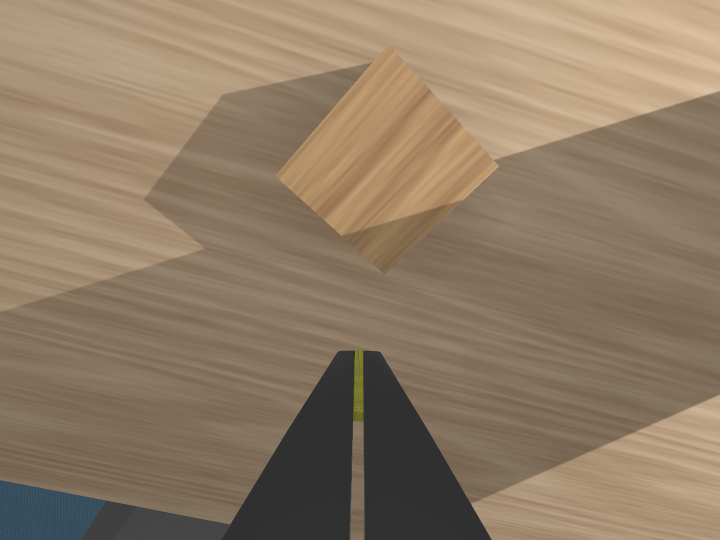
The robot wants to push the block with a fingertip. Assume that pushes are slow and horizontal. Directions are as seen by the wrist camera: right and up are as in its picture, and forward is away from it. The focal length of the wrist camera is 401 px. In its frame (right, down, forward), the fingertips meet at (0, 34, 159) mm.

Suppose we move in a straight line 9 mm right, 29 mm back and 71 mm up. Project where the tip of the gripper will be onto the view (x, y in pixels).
(386, 155)

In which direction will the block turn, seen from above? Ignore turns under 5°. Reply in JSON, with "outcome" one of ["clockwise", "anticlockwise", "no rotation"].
{"outcome": "anticlockwise"}
